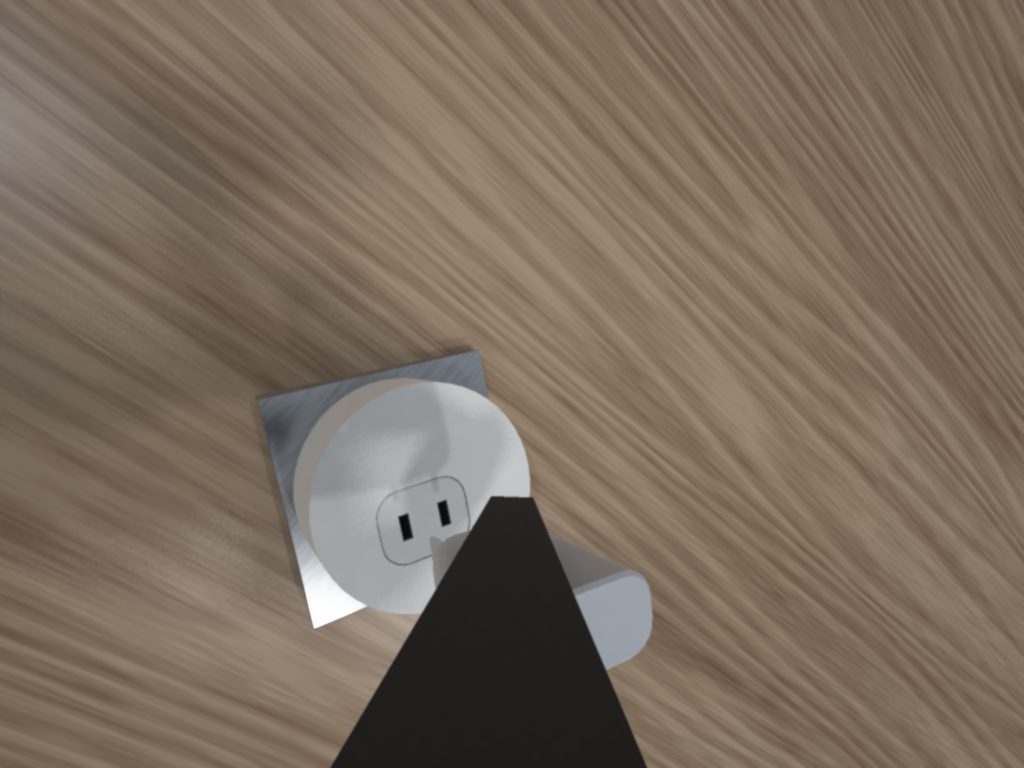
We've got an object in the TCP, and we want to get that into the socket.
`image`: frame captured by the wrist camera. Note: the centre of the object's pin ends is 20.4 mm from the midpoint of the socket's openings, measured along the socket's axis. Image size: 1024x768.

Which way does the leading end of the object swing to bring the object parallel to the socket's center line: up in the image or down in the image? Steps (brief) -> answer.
Leading end at (454, 541)
50 mm back along its center line: (555, 604)
If it were straight, that would be at (554, 613)
The difference has a component of 8.5 px up in the image
At about 4.82 px/mm, that's 8.5 / 4.82 = 1.8 mm
Its tail end leans asin(1.8 / 50) = 2° that way, so its leading end points down in the image
Final answer: up

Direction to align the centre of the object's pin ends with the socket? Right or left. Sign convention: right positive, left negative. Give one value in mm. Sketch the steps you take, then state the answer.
Leading end at (454, 541), socket at (425, 520)
Gap along the axis ≈ 20.4 mm
Pushed straight in, it lands at (427, 522)
Its miss has a component of 2.2 px right
Scale that way ≈ 3.12 px/mm
Offset = 2.2 / 3.12 = 0.7 mm
Final answer: -0.7

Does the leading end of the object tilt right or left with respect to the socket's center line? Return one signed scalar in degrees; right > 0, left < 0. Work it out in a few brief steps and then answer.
Leading end at (454, 541)
50 mm back along its center line: (555, 604)
If it were straight, that would be at (554, 613)
The difference has a component of 1.8 px right
At about 4.29 px/mm, that's 1.8 / 4.29 = 0.4 mm
Its tail end leans asin(0.4 / 50) = 0° that way
Final answer: 0

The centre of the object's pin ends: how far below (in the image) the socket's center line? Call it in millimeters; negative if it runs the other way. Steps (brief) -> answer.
Leading end at (454, 541), socket at (425, 520)
Gap along the axis ≈ 20.4 mm
Pushed straight in, it lands at (427, 522)
Its miss has a component of 2.4 px down in the image
Scale that way ≈ 3.22 px/mm
Offset = 2.4 / 3.22 = 0.7 mm
Final answer: +0.7

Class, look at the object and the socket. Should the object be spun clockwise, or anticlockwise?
anticlockwise

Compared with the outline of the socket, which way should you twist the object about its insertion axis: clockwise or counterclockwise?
Twist it counterclockwise.
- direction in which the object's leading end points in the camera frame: [-0.49, -0.02, 0.87]
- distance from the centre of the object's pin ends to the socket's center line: 1.0 mm
